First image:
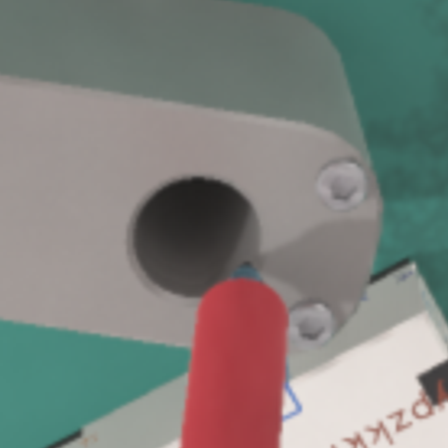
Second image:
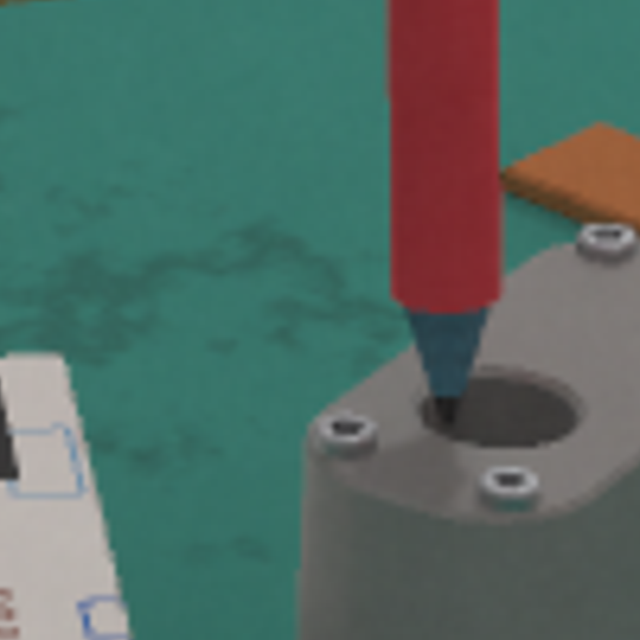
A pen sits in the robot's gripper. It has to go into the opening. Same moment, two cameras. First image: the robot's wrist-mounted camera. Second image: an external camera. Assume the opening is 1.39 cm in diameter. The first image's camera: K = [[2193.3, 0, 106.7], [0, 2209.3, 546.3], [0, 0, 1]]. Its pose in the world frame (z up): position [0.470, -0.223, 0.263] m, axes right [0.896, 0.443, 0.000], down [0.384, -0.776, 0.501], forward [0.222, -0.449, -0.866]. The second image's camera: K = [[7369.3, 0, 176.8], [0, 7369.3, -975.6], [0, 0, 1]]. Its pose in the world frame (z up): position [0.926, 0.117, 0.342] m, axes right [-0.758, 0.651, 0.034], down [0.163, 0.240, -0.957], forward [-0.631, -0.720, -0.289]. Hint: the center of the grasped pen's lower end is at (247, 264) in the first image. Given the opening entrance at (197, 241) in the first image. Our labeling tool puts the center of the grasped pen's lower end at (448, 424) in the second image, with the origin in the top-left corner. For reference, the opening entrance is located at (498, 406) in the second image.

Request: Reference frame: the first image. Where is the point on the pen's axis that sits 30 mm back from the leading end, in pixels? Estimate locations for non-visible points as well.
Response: (233, 413)

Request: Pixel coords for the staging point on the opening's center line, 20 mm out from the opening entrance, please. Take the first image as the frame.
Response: (204, 318)

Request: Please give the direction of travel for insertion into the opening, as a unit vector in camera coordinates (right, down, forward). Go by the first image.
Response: [0.00, -0.50, 0.87]

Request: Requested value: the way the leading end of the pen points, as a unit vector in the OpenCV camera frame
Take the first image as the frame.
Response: [0.10, -0.58, 0.81]

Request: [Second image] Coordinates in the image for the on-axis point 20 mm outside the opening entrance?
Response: (509, 198)

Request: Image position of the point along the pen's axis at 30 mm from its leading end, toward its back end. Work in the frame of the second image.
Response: (444, 91)

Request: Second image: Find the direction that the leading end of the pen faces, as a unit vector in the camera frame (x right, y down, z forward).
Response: [0.02, 0.99, 0.16]

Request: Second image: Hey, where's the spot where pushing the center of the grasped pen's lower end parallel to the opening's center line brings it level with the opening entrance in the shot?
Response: (448, 426)

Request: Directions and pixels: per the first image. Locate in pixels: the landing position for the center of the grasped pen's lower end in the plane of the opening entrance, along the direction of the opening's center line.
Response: (247, 263)

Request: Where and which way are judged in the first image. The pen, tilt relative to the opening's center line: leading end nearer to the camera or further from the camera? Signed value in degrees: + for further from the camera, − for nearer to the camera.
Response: -5

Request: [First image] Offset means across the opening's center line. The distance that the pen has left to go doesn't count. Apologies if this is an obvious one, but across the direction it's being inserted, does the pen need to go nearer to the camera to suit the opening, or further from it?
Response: nearer

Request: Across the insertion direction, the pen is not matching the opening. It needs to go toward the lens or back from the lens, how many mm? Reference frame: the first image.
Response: Toward the lens, 3 mm.

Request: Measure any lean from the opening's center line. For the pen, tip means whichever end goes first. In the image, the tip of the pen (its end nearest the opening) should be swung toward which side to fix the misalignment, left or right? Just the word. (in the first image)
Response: left

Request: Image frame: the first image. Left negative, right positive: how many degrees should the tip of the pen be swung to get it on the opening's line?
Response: -6°

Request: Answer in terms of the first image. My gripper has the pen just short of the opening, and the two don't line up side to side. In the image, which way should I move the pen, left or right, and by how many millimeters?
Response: Left, 5 mm

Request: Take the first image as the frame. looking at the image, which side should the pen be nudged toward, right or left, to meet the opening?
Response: left
